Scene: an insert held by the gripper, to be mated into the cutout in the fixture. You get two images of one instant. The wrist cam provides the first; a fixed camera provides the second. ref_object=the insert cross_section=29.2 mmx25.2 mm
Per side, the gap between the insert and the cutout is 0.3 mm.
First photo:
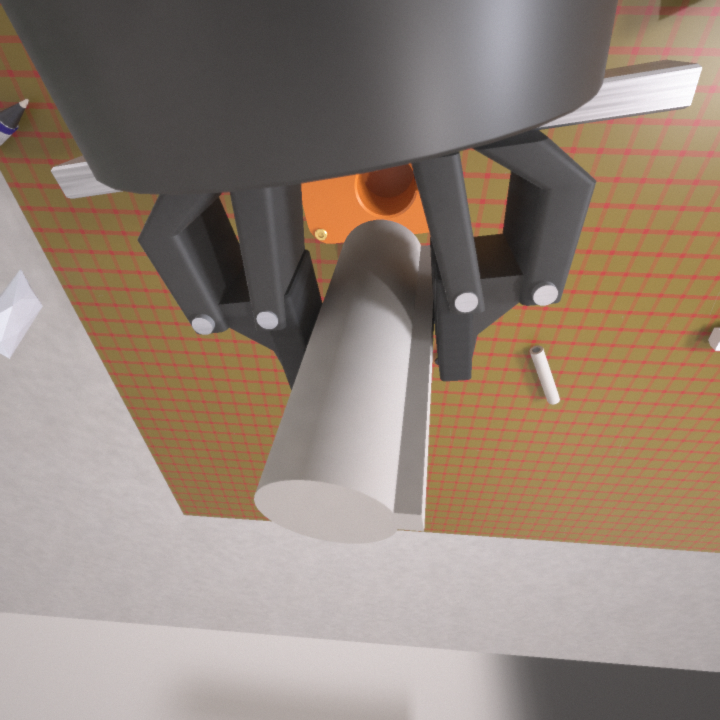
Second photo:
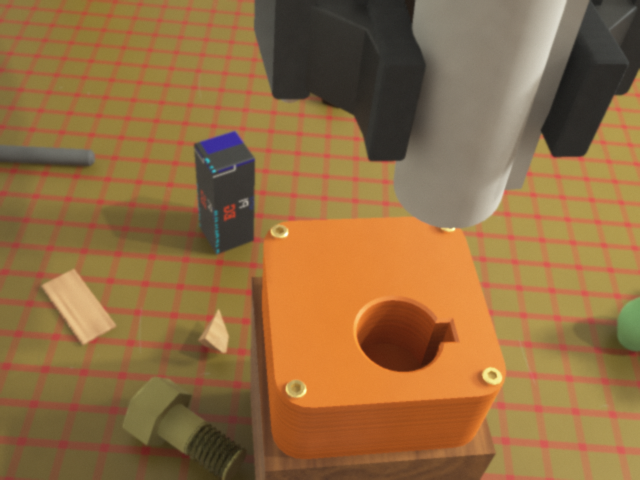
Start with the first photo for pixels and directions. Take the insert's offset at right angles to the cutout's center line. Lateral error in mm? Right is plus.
0.9 mm

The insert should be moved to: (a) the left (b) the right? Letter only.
a

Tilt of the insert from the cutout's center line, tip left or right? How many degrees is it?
right, 4°

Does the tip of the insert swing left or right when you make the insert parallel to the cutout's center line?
left

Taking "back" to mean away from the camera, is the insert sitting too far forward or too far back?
too far back

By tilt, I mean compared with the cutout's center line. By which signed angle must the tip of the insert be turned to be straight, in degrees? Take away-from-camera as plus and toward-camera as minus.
+7°

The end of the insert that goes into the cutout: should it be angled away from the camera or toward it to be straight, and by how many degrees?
Away from the camera, 7°
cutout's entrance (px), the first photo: [386, 186]
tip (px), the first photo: [382, 257]
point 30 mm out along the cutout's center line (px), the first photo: [383, 211]
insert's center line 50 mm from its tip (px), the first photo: [355, 379]
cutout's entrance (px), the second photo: [399, 333]
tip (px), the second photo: [447, 184]
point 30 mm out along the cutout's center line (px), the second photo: [416, 272]
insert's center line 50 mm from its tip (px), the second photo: [486, 9]
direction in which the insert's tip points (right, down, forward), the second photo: [0.01, 0.55, 0.83]
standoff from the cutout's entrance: 65.7 mm
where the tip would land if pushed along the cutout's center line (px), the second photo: [401, 338]
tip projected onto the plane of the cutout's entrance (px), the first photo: [387, 191]
